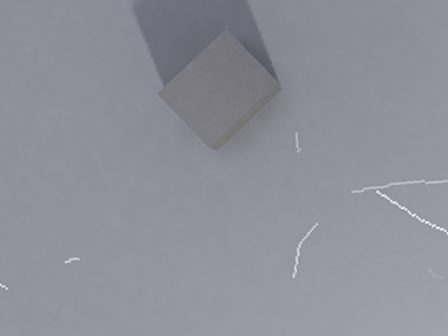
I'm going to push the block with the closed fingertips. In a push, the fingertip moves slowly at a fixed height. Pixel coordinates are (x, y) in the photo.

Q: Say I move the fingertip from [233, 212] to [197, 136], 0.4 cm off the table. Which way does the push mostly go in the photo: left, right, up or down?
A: up

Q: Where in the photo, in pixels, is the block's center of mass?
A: [221, 91]

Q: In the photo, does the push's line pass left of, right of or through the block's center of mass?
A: Left of it

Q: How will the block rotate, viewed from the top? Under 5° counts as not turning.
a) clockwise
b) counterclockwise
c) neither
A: a
